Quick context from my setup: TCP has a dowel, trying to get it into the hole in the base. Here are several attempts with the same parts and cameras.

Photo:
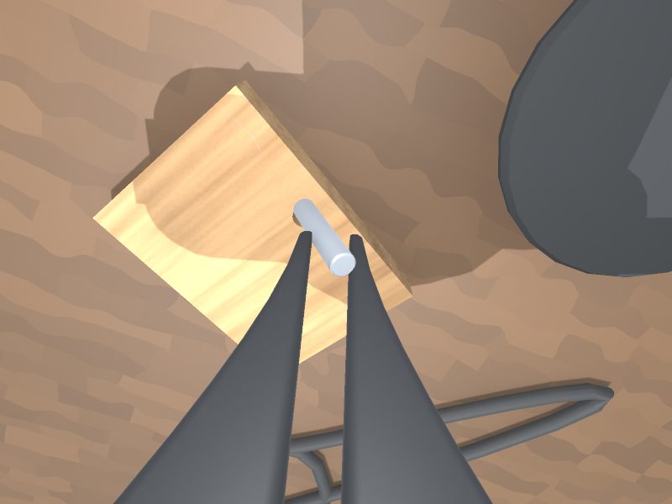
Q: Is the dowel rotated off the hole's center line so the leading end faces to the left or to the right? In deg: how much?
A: Left, 21°

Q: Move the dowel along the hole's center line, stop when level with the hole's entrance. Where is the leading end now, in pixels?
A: (303,206)

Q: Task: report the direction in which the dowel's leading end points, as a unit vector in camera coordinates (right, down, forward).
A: [-0.34, -0.48, 0.81]

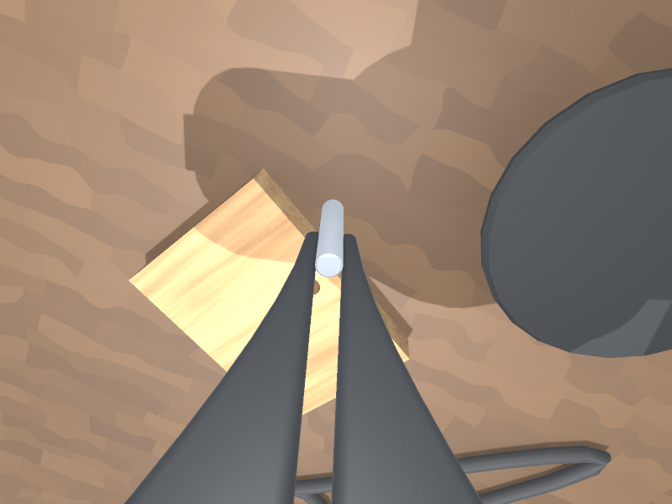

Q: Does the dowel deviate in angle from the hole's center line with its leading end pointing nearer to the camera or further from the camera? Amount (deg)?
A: Nearer, 2°

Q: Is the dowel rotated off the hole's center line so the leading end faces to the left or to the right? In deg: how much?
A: Left, 5°

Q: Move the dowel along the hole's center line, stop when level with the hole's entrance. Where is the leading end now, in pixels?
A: (334,205)

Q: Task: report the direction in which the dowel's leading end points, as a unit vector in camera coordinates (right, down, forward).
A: [0.02, -0.48, 0.88]

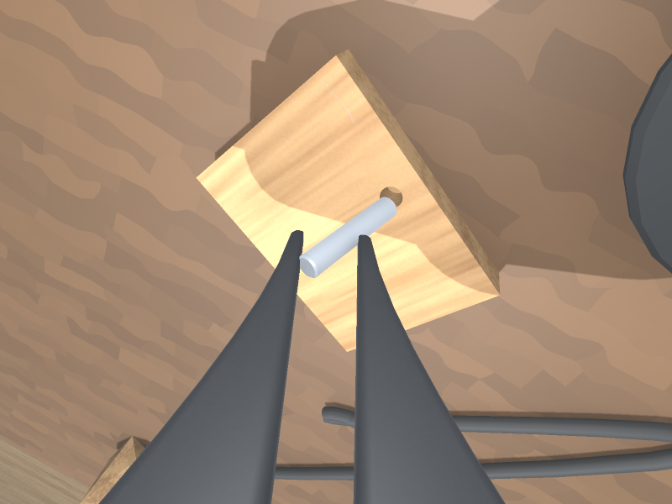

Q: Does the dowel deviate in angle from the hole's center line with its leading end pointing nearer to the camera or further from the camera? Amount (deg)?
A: Nearer, 14°

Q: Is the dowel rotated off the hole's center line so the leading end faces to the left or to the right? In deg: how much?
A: Right, 21°

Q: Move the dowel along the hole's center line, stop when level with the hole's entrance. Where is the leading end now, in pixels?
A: (390,201)

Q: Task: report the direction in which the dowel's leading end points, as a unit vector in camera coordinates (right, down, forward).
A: [0.65, -0.50, 0.57]

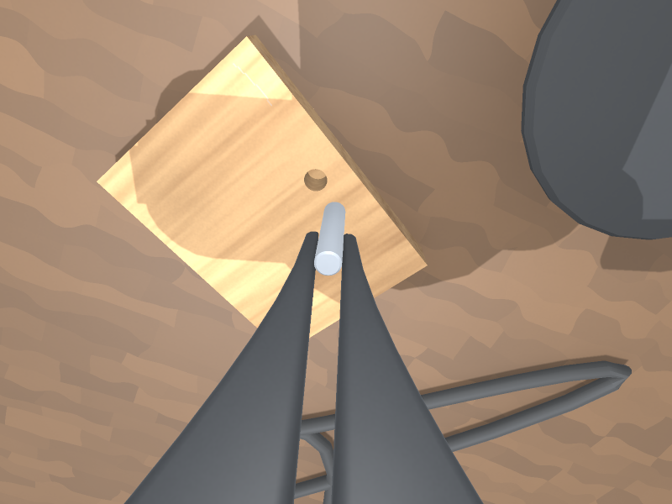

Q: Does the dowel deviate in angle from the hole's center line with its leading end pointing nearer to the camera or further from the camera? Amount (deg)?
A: Further, 2°

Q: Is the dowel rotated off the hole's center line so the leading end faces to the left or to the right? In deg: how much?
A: Right, 2°

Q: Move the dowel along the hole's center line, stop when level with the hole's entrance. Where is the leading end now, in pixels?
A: (334,210)

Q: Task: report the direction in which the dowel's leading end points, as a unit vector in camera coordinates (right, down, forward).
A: [0.04, -0.45, 0.89]

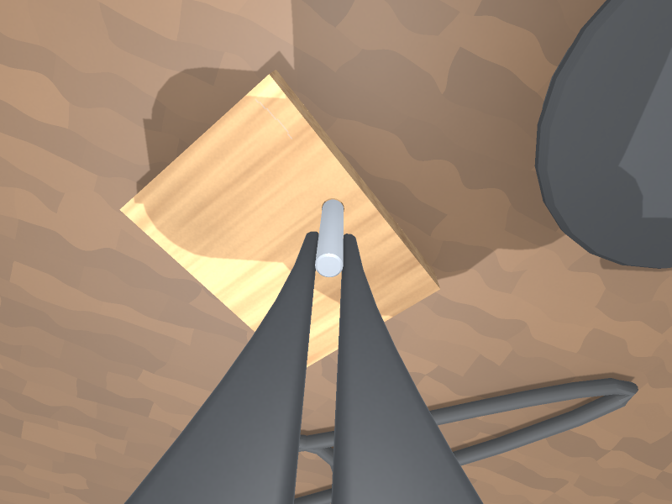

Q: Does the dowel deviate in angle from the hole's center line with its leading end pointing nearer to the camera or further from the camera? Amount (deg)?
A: 0°

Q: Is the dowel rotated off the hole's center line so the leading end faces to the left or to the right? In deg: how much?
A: 0°

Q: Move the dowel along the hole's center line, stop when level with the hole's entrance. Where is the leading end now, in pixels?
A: (332,208)

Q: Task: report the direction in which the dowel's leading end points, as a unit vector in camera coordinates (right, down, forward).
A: [0.02, -0.48, 0.88]

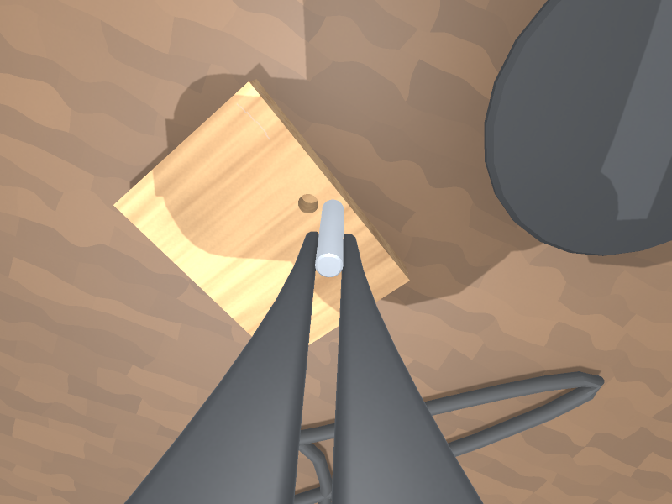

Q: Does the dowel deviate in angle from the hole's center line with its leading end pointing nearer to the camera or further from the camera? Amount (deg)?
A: Nearer, 4°

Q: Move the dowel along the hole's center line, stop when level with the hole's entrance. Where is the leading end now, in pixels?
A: (333,196)

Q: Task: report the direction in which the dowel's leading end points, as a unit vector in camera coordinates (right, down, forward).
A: [0.02, -0.48, 0.88]

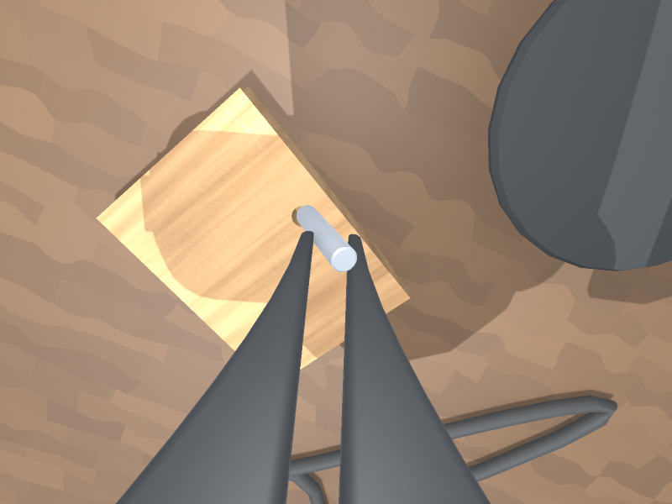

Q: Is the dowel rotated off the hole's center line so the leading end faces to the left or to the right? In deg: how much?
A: Left, 19°

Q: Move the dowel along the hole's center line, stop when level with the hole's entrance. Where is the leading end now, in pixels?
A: (307,210)

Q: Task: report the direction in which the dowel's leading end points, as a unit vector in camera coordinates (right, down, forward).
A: [-0.32, -0.39, 0.86]

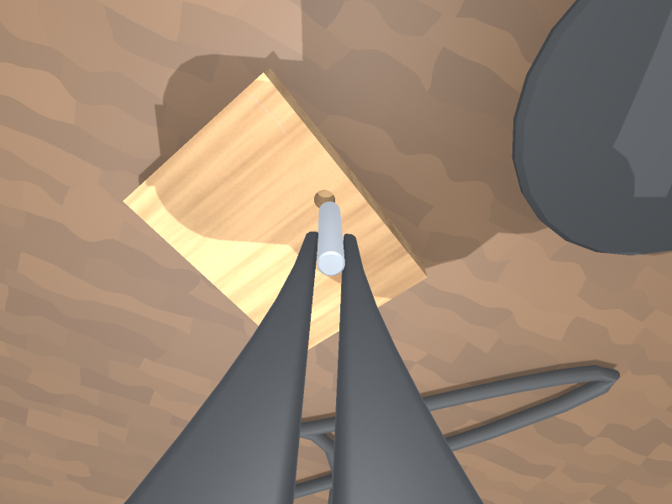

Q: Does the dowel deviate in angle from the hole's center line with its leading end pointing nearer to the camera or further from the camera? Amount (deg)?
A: Further, 2°

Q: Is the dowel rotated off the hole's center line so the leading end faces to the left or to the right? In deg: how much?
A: Left, 2°

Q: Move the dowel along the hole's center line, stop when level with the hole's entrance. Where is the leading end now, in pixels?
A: (330,201)

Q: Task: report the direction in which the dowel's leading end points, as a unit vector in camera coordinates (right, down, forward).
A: [-0.02, -0.45, 0.89]
